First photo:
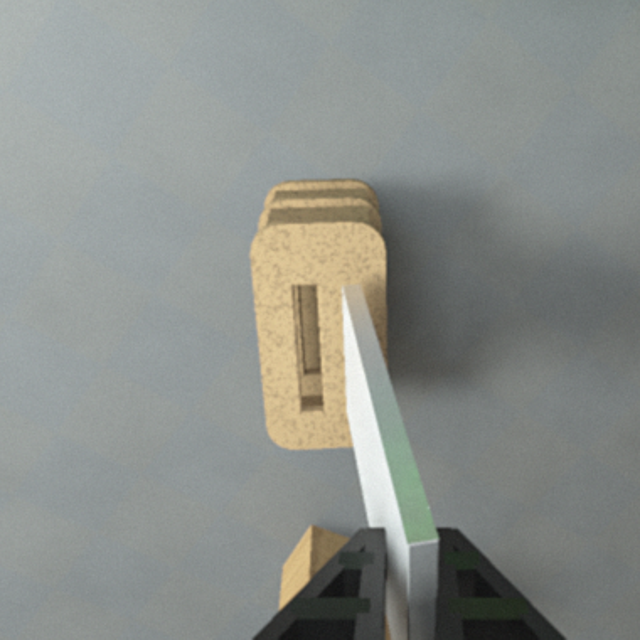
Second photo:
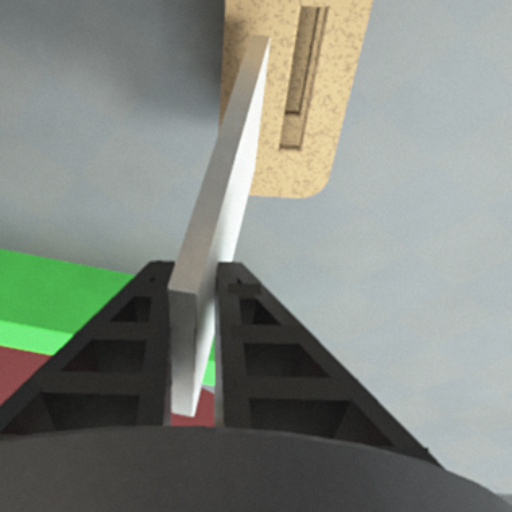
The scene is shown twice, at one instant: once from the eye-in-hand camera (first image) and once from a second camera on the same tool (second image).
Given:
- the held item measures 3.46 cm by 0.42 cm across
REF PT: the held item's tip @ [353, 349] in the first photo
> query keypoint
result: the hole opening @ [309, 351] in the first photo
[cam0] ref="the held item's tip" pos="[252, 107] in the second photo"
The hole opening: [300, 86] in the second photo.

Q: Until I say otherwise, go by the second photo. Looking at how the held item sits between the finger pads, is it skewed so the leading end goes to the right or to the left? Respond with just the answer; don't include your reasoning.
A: right
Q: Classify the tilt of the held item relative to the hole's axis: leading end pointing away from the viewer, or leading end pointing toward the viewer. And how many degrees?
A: away, 1°
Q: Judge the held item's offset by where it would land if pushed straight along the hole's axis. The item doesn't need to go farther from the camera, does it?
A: No, it doesn't.
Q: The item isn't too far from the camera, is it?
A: Yes, it is.
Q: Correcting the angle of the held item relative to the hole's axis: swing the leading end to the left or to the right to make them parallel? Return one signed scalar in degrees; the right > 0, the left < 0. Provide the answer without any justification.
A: -6
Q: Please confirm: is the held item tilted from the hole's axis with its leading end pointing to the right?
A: yes
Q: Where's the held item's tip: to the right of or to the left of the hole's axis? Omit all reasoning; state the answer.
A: left
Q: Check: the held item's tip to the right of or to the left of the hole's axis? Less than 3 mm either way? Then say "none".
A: left
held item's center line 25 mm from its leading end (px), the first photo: [368, 413]
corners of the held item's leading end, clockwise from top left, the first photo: [341, 285], [360, 283], [363, 408], [347, 410]
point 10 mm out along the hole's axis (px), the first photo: [307, 374]
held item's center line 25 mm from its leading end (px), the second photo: [235, 169]
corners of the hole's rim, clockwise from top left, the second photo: [300, 6], [326, 7], [299, 151], [278, 149]
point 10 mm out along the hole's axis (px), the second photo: [300, 109]
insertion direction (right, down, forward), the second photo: [0.13, -0.78, 0.61]
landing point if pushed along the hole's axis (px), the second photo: [253, 96]
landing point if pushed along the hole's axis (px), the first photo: [353, 338]
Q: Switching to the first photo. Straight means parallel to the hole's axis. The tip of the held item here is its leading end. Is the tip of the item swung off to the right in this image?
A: No.
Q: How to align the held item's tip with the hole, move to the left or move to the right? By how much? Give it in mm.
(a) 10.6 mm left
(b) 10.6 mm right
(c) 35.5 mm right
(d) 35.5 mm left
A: a
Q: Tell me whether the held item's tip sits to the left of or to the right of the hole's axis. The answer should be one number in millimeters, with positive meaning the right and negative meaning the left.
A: 10.6
